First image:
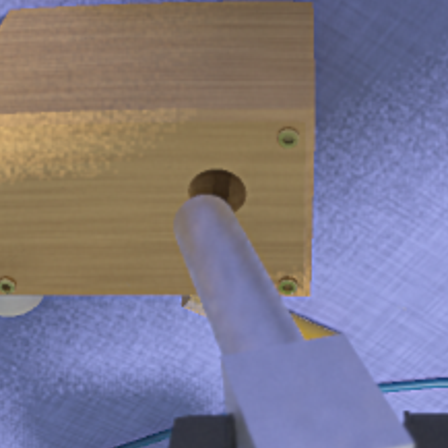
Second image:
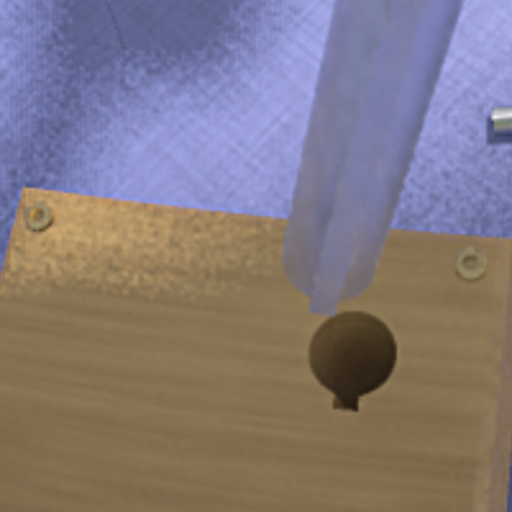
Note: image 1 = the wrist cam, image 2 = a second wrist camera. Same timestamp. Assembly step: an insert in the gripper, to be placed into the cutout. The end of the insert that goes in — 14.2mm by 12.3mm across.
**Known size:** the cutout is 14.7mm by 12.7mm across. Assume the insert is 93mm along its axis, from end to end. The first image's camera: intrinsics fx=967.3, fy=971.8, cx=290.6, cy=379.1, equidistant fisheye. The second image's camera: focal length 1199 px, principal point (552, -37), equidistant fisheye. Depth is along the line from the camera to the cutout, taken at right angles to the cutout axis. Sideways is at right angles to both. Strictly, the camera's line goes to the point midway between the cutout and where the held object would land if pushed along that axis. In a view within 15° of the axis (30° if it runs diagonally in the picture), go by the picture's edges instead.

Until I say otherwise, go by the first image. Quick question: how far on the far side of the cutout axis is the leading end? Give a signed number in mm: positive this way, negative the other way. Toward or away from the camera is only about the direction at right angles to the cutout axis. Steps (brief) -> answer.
The first image: leading end at (203, 224), cutout at (217, 193)
The second image: leading end at (328, 260), cutout at (352, 353)
Let g be the gap along the axis, d the offset away from the first image's camera, and s the offset to the right in the first image
s ≈ -1.9 mm
In the first image it looks 6.4 mm out along the axis: 0.58 g + 0.81 d + 0.01 s = 6.4
In the second image it looks 11.8 mm out along the axis: 0.3 g - 0.67 d - 0.68 s = 11.8
Solving: g = 20.3 mm, d = -6.6 mm
Answer: -6.6

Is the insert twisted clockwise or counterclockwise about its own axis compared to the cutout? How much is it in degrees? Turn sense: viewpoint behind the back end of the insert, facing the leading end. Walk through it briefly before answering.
Across its leading end, its midline runs from (173, 229) to (234, 219)
Matched to the cutout, that would run from (173, 228) to (234, 220)
So it's rolled about 2° counterclockwise
Answer: counterclockwise, 2°

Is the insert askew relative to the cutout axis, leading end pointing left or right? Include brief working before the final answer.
Leading end at (203, 224)
50 mm back along its center line: (261, 344)
If it were straight, that would be at (180, 415)
The difference has a component of 70.7 px right
At about 6.42 px/mm, that's 70.7 / 6.42 = 11.0 mm
Its back end leans asin(11.0 / 50) = 13° that way, so its leading end points left
Answer: left

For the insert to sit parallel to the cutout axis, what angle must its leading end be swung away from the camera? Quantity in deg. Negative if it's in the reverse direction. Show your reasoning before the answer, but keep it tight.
Leading end at (203, 224)
50 mm back along its center line: (261, 344)
If it were straight, that would be at (180, 415)
The difference has a component of 63.9 px towards the camera
At about 4.44 px/mm, that's 63.9 / 4.44 = 14.4 mm
Its back end leans asin(14.4 / 50) = 17° that way, so its leading end points away from the camera
Answer: -17

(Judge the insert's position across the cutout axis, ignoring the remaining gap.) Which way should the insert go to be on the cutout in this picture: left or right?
right

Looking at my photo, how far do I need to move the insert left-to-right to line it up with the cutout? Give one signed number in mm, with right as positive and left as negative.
+1.9 mm
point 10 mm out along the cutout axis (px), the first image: (213, 220)
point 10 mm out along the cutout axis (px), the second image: (341, 334)
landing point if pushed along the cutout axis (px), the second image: (352, 307)
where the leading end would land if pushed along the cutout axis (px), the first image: (211, 166)
